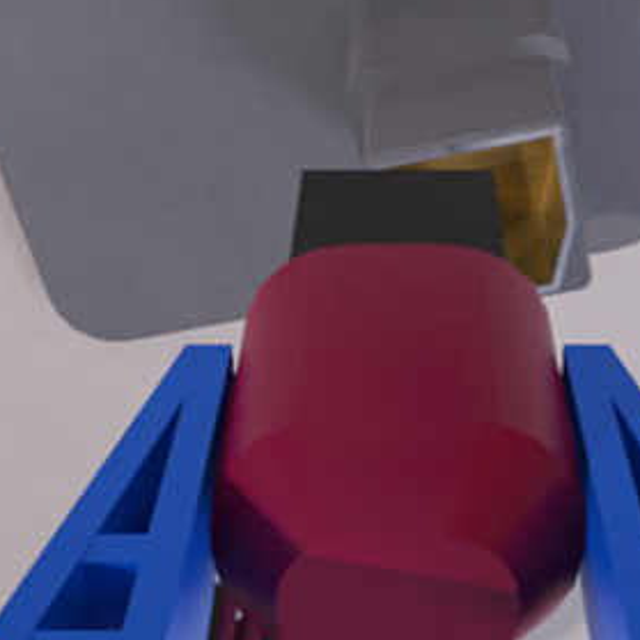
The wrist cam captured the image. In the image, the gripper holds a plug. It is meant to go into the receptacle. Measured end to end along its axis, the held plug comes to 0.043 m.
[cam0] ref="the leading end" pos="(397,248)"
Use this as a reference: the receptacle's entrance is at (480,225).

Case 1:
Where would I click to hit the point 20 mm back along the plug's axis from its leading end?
(397,384)

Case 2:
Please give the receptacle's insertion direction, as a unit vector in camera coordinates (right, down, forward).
[0.00, -0.50, 0.86]

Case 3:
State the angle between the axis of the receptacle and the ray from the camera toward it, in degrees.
26

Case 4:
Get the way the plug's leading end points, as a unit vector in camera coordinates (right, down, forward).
[0.00, -0.50, 0.86]

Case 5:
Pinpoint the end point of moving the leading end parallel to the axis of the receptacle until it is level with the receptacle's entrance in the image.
(397,181)

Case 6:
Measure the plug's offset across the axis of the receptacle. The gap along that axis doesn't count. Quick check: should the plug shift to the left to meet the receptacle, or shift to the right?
It should shift to the right.

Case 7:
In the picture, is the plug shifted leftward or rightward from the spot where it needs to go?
It's shifted leftward.

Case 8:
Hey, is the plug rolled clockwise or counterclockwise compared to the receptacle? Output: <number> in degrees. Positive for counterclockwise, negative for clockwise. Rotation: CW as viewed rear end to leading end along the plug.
-12

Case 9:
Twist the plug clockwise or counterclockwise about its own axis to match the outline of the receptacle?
counterclockwise

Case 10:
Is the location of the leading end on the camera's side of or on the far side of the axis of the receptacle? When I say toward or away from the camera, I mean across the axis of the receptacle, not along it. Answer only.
camera's side

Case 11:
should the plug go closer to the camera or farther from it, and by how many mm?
farther from the camera, 4.7 mm
